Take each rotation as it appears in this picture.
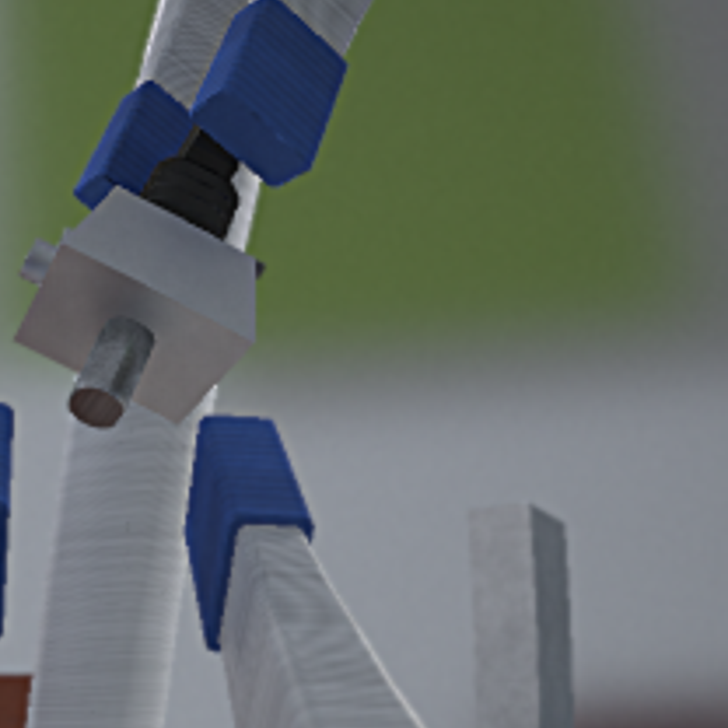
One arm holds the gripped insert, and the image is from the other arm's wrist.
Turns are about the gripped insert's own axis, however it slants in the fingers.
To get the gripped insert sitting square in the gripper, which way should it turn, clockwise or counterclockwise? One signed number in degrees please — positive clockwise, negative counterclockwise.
18
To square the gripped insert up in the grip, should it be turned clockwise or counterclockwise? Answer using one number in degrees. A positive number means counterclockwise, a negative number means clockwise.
-18
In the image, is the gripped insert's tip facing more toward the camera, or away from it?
Toward
